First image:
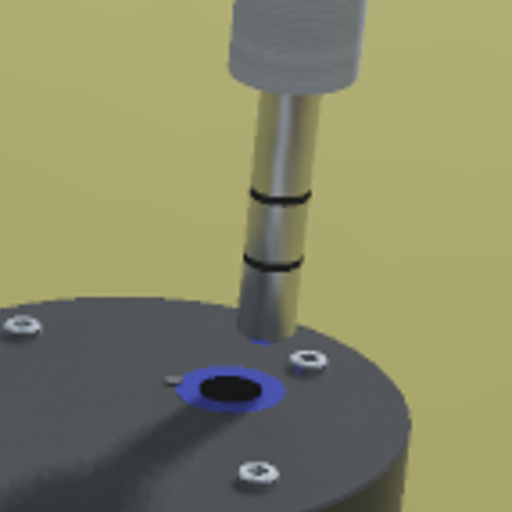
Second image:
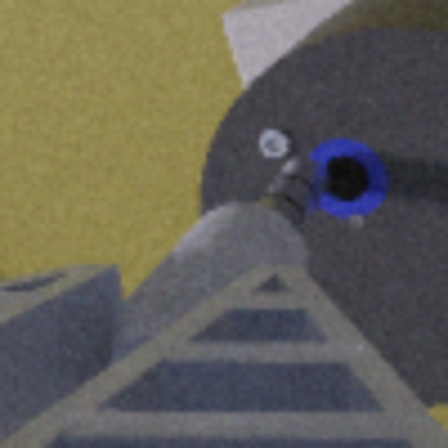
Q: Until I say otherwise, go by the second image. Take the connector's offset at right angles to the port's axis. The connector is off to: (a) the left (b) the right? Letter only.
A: a

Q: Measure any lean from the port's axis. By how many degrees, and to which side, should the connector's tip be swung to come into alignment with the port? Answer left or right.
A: 2 degrees, right

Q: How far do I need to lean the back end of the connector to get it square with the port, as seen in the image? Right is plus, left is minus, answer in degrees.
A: -2°

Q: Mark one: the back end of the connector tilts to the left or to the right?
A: right

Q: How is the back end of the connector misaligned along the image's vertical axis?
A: Tilted up

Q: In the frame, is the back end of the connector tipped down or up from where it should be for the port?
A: up

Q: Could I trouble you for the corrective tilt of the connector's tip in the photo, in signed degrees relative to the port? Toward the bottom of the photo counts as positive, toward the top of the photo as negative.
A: -2°

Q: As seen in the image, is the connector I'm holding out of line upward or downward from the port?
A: upward

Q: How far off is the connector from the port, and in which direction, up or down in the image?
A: 2.2 mm up
